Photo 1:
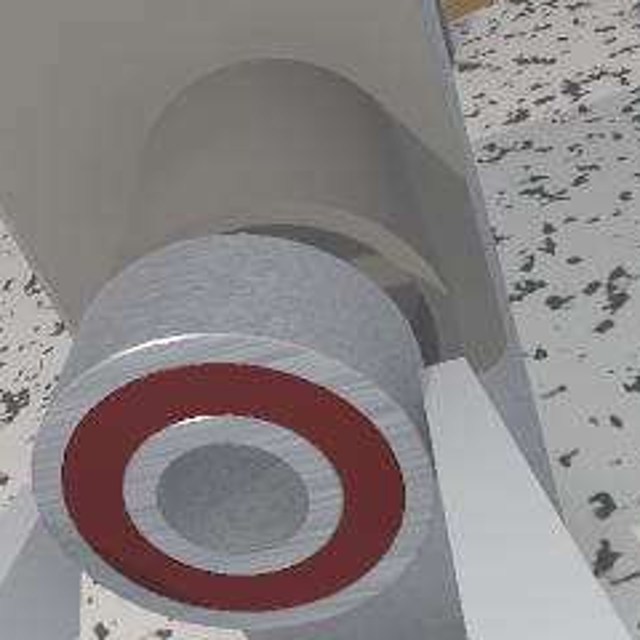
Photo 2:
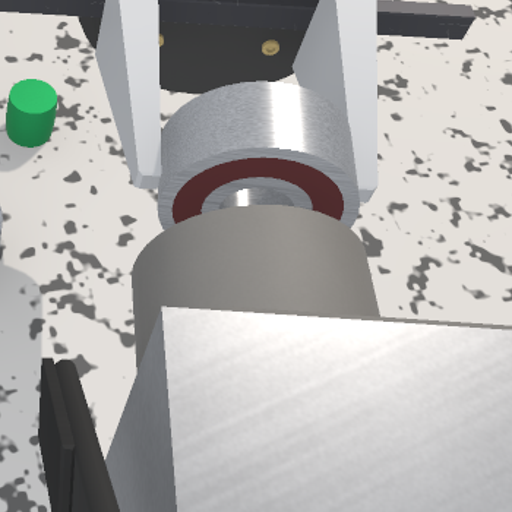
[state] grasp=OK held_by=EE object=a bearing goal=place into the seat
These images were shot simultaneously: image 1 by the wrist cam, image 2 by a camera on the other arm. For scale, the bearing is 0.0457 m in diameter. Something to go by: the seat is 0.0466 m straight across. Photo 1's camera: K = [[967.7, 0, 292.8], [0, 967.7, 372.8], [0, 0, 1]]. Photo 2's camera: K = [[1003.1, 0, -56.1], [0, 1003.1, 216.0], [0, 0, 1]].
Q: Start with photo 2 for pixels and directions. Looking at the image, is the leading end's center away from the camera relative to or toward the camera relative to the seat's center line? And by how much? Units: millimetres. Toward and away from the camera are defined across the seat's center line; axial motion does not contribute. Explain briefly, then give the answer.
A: Photo 2: leading end at (256, 211), seat at (246, 273)
Photo 1: leading end at (247, 389), seat at (278, 368)
Let g be the gap along the axis, d the offset away from photo 2's camera, and s the offset to the right in photo 2
s ≈ 4.3 mm
In photo 2 it looks 14.4 mm out along the axis: 0.83 g - 0.55 d + 0.01 s = 14.4
In photo 1 it looks 2.6 mm out along the axis: 0.58 g + 0.81 d - 0.02 s = 2.6
Solving: g = 13.2 mm, d = -6.2 mm
=> toward, 6.2 mm
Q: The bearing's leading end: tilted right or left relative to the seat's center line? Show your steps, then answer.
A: Leading end at (256, 211)
20 mm back along its center line: (252, 147)
If it were straight, that would be at (246, 147)
The difference has a component of 6.3 px right
At about 4.21 px/mm, that's 6.3 / 4.21 = 1.5 mm
Its rear end leans asin(1.5 / 20) = 4° that way, so its leading end points left
=> left
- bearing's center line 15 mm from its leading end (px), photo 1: (237, 468)
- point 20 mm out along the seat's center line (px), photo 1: (281, 459)
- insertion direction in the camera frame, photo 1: [-0.03, -0.59, 0.81]
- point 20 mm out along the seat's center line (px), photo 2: (236, 206)
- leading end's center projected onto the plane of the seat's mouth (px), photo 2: (263, 256)
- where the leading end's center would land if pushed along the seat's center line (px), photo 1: (248, 333)
